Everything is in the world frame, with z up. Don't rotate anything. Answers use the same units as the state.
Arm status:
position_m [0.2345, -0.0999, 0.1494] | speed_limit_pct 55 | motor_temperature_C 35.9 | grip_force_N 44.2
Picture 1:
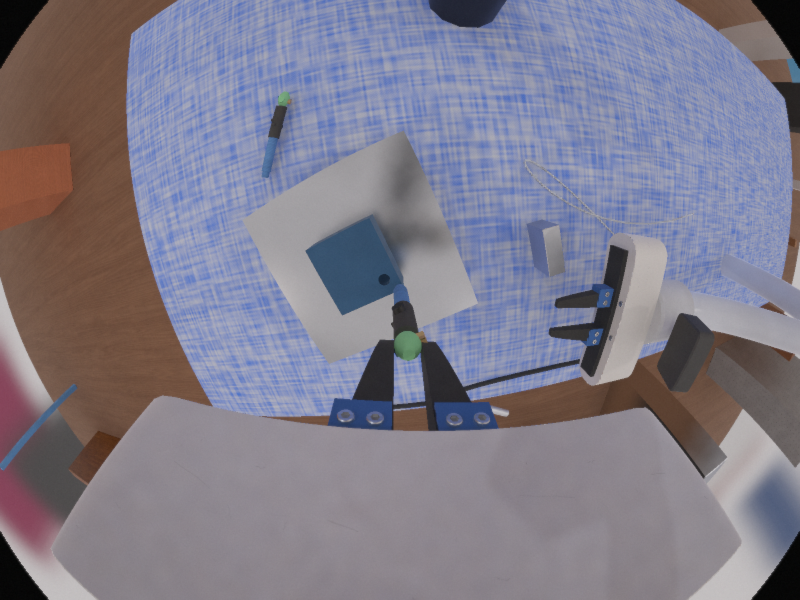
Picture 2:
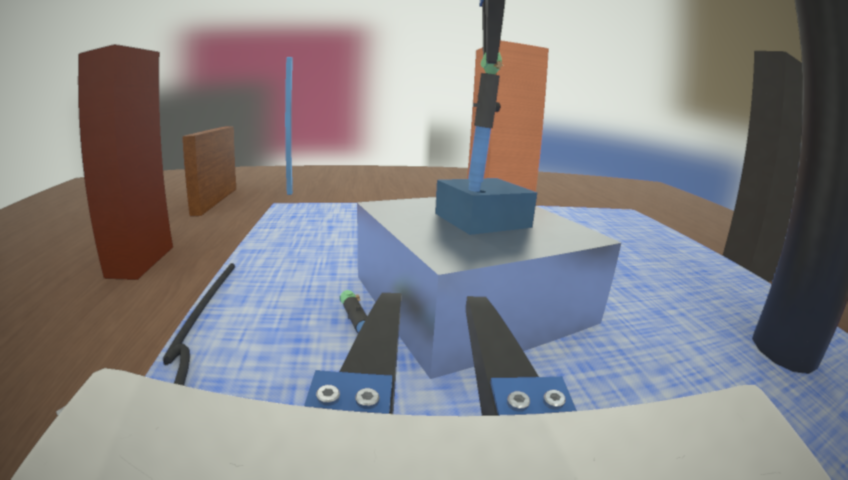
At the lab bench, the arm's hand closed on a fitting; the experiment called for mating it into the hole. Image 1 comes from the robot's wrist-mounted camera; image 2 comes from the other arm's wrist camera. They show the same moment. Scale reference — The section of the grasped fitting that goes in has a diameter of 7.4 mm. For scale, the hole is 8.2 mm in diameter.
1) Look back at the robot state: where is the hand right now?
[0.2345, -0.0999, 0.1494]
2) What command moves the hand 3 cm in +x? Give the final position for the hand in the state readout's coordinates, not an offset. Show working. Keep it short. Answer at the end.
Now at [0.2345, -0.0999, 0.1494]
Move by [0.0300, 0.0000, 0.0000]
x: 0.2345 + 0.0300 = 0.2645
y: -0.0999 + 0.0000 = -0.0999
z: 0.1494 + 0.0000 = 0.1494
Answer: [0.2645, -0.0999, 0.1494]
